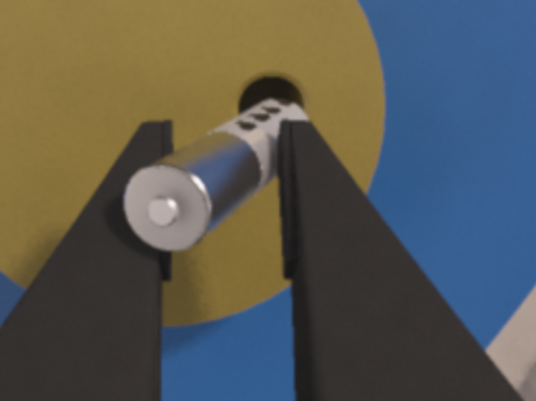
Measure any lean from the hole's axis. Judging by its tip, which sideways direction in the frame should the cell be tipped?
Left
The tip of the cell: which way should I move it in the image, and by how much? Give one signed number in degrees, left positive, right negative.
21.7°
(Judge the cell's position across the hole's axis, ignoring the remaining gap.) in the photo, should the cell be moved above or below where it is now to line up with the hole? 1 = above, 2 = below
1
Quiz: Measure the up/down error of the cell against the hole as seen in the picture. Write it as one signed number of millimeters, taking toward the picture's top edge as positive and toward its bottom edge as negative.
-1.1 mm
